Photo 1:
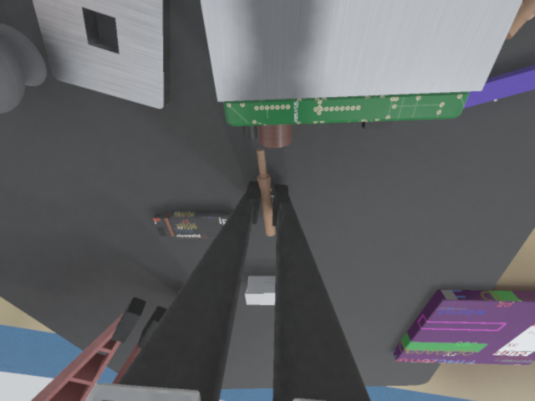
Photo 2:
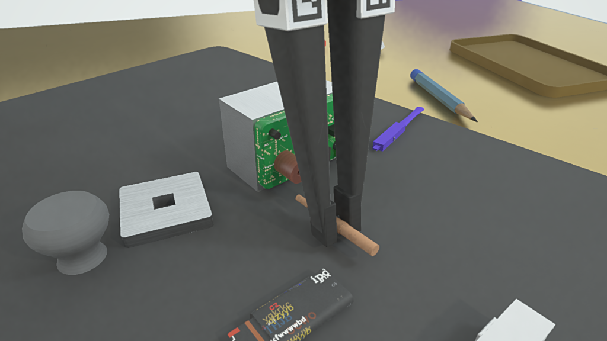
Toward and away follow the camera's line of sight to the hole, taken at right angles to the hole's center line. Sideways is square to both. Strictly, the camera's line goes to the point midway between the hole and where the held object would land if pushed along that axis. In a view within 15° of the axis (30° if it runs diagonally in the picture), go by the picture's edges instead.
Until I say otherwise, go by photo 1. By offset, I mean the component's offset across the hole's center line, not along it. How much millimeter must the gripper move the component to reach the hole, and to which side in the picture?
7.2 mm to the right
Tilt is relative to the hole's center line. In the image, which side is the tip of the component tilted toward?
Left
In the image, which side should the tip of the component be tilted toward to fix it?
Right
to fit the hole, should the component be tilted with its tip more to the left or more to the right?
right
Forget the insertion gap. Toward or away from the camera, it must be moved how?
Toward the camera
